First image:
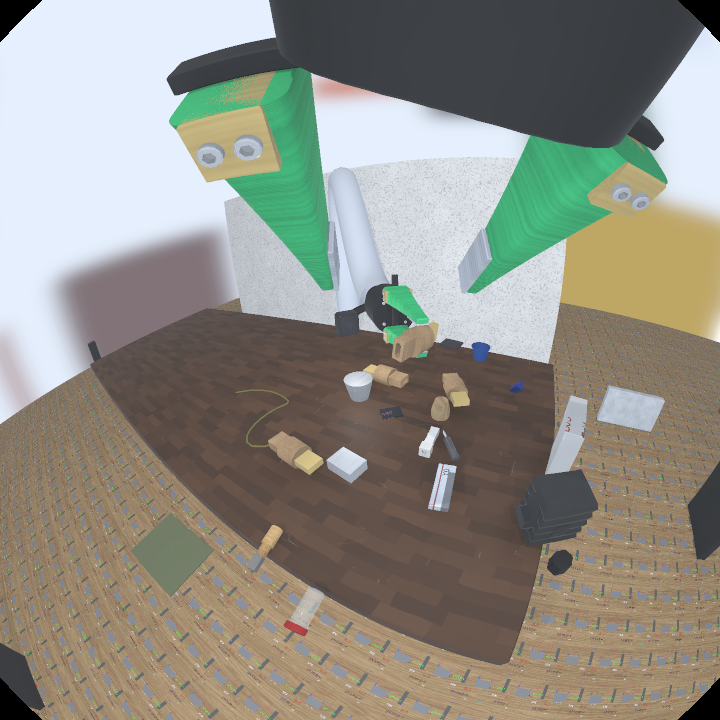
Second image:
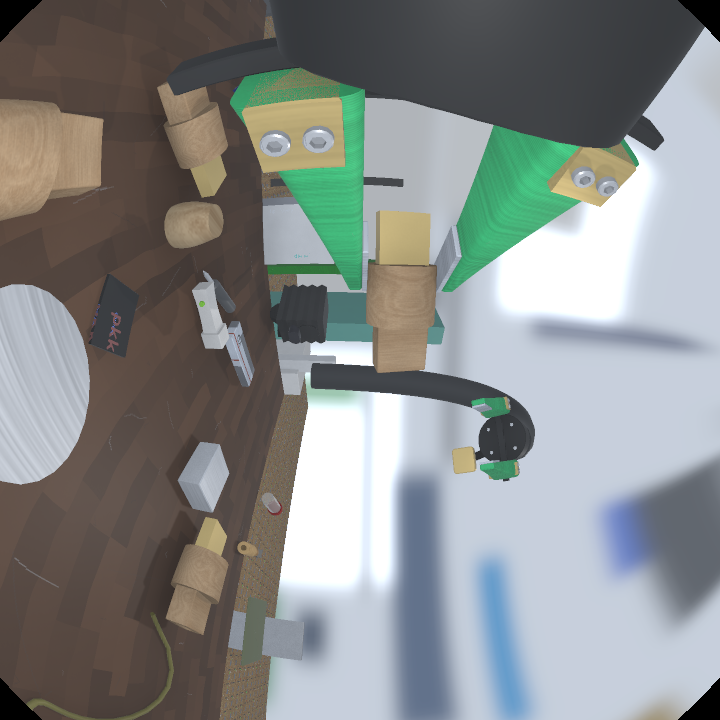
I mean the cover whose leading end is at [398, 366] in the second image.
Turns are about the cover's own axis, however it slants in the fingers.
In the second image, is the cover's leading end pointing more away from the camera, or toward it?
away

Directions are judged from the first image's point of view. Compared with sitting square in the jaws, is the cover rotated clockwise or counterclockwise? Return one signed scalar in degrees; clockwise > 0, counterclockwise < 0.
9

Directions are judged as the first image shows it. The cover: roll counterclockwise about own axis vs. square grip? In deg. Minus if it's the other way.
-9

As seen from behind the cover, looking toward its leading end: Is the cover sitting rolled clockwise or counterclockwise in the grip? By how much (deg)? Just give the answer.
counterclockwise, 9°
